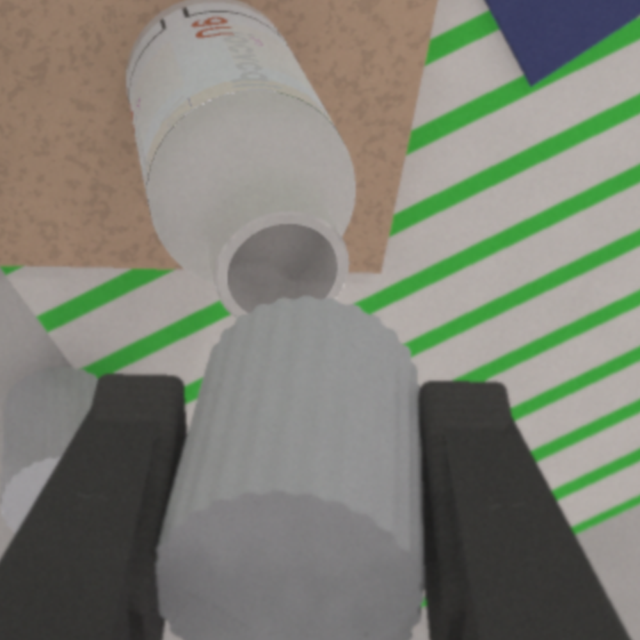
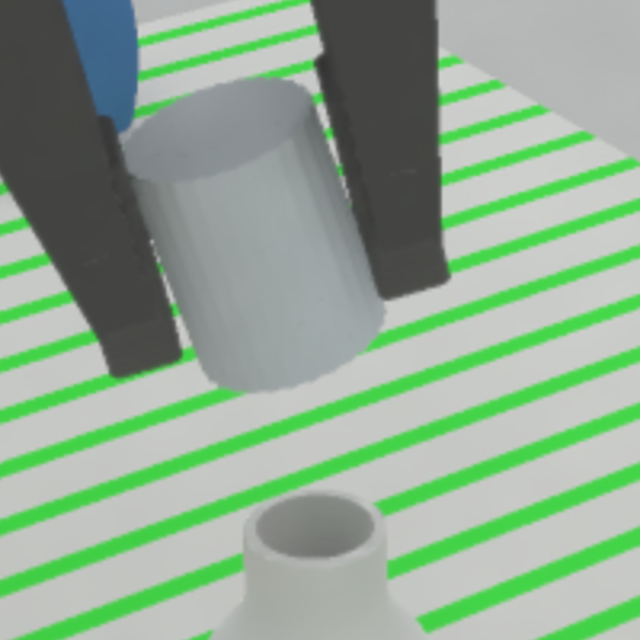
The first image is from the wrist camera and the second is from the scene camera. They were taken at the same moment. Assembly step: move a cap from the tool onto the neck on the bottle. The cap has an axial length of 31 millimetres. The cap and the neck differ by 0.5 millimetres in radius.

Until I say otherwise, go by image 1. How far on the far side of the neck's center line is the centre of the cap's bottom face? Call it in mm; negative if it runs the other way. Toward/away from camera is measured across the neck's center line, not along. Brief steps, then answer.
Image 1: leading end at (311, 387), neck at (282, 273)
Image 2: leading end at (293, 336), neck at (315, 526)
Let g be the gap along the axis, d the offset away from image 1's camera, and s the offset to the right in image 1
s ≈ -1.5 mm
In image 1 it looks 13.1 mm out along the axis: 0.54 g + 0.84 d + 0.01 s = 13.1
In image 2 it looks 23.7 mm out along the axis: 0.84 g - 0.49 d + 0.23 s = 23.7
Solving: g = 27.4 mm, d = -2.0 mm
Final answer: -2.0
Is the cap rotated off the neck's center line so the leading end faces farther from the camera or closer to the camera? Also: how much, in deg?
6° farther
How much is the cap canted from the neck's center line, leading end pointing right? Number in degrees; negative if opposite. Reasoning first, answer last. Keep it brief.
Leading end at (311, 387)
30 mm back along its center line: (287, 589)
If it were straight, that would be at (383, 587)
The difference has a component of 90.6 px left
At about 11.24 px/mm, that's 90.6 / 11.24 = 8.1 mm
Its rear end leans asin(8.1 / 30) = 16° that way, so its leading end points right
Final answer: 16
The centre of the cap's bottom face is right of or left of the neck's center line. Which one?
left
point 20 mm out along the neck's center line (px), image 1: (314, 358)
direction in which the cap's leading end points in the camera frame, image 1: [0.08, -0.50, 0.86]
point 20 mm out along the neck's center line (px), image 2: (312, 392)
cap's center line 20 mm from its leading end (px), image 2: (243, 202)
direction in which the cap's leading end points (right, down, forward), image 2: [0.26, 0.83, 0.49]
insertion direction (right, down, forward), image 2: [-0.02, 0.89, 0.45]
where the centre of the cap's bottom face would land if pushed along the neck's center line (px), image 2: (297, 521)
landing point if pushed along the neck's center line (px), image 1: (268, 264)
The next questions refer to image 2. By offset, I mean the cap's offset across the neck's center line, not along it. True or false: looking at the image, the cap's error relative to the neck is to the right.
False
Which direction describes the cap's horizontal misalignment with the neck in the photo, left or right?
Left
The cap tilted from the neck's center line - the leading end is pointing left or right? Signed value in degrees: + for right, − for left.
16
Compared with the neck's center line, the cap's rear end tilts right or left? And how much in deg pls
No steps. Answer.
16° left
